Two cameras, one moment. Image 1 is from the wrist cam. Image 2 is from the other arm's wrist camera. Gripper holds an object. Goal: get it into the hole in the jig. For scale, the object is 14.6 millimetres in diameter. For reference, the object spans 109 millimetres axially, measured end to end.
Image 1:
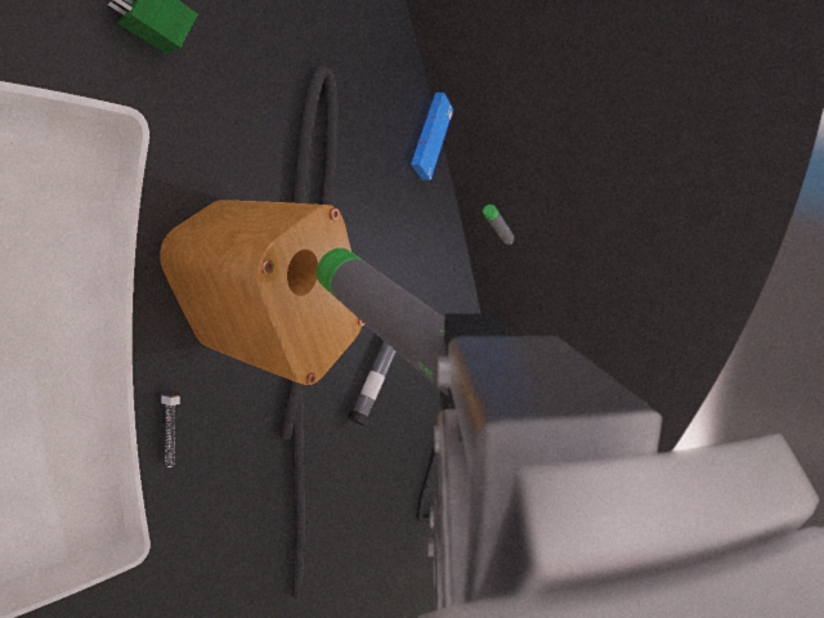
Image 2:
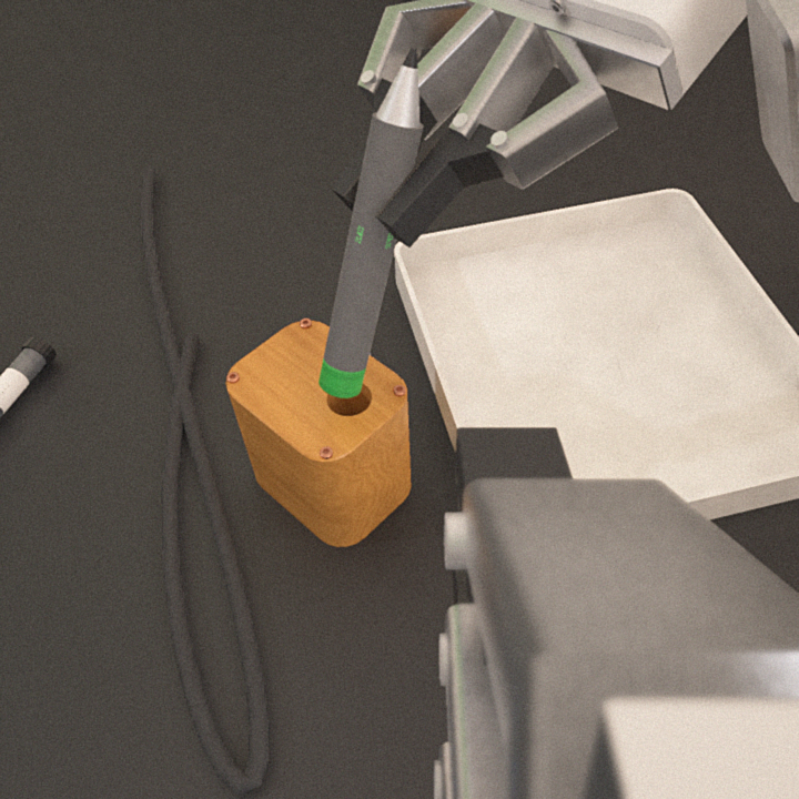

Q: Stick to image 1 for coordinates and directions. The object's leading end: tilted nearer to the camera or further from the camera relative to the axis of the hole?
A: Further
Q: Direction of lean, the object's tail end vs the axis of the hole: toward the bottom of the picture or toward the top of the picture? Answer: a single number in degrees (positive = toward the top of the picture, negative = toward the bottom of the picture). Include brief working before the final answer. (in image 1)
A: Leading end at (334, 267)
50 mm back along its center line: (431, 343)
If it were straight, that would be at (478, 292)
The difference has a component of 56.8 px toward the bottom of the picture
At about 3.78 px/mm, that's 56.8 / 3.78 = 15.0 mm
Its tail end leans asin(15.0 / 50) = 17° that way, so its leading end points toward the top of the picture
Answer: -17
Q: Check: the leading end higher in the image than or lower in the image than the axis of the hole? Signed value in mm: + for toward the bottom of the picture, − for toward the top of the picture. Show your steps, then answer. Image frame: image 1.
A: Leading end at (334, 267), hole at (303, 272)
Gap along the axis ≈ 10.5 mm
Pushed straight in, it lands at (310, 263)
Its miss has a component of 10.4 px toward the top of the picture
Scale that way ≈ 2.94 px/mm
Offset = 10.4 / 2.94 = 3.5 mm
Answer: -3.5
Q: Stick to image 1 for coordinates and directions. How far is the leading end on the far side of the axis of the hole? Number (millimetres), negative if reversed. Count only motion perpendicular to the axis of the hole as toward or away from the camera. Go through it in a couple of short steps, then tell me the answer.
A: Image 1: leading end at (334, 267), hole at (303, 272)
Image 2: leading end at (339, 388), hole at (349, 398)
Let g be the gap along the axis, d the offset away from image 1's camera, and s the offset downward in image 1
s ≈ -3.5 mm
In image 1 it looks 9.8 mm out along the axis: 0.75 g + 0.66 d + 0.01 s = 9.8
In image 2 it looks -2.9 mm across the axis (right is positive): -1.0 d + 0.01 s = -2.9
Solving: g = 10.6 mm, d = 2.9 mm
Answer: 2.9
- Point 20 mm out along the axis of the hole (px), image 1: (350, 281)
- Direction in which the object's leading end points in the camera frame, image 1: [-0.61, -0.45, 0.66]
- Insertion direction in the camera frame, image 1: [-0.88, -0.18, 0.45]
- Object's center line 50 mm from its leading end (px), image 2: (369, 251)
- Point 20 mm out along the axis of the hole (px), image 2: (344, 360)
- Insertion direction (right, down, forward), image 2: [0.03, 0.62, 0.79]
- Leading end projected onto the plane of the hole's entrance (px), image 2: (342, 407)
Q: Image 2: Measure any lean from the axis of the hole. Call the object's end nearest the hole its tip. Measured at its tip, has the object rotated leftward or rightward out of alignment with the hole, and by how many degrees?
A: Leftward, 18°
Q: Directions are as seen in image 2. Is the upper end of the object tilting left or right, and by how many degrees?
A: Right, 18 degrees
